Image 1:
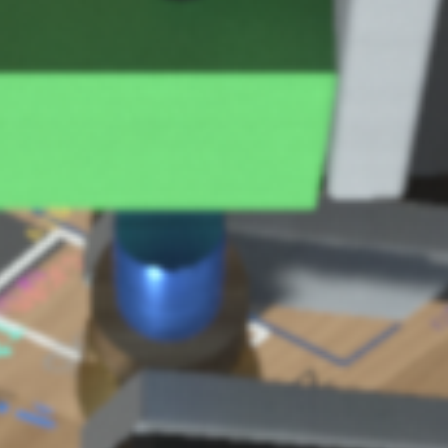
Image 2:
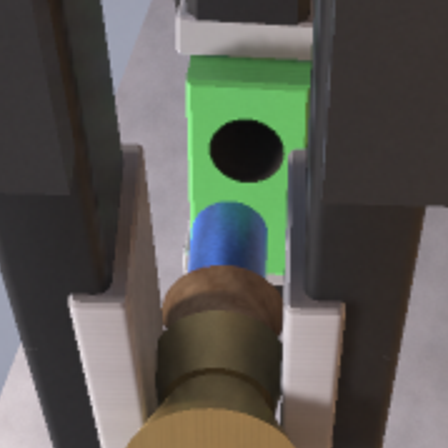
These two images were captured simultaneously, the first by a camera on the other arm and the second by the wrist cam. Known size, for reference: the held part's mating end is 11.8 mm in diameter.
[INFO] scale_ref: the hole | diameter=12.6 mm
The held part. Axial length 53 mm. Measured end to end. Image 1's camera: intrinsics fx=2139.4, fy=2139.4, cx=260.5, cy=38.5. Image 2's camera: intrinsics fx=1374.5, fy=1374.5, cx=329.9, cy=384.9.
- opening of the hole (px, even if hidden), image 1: (174, 114)
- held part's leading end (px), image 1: (169, 221)
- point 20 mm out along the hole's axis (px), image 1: (171, 204)
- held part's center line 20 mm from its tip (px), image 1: (169, 289)
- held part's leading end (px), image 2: (230, 231)
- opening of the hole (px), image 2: (246, 151)
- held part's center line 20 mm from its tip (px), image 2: (224, 312)
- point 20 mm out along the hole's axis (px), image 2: (237, 223)
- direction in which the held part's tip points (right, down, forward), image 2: [-0.01, -0.67, 0.74]
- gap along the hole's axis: 22 mm
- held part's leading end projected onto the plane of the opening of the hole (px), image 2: (240, 152)
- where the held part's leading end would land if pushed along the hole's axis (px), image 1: (173, 124)
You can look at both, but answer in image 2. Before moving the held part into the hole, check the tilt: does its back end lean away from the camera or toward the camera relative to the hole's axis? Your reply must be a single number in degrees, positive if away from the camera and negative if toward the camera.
-1
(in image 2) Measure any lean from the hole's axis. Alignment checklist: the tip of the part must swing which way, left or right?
right
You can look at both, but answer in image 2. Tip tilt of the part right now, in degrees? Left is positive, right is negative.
+2°
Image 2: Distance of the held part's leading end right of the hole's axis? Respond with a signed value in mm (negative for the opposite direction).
-1
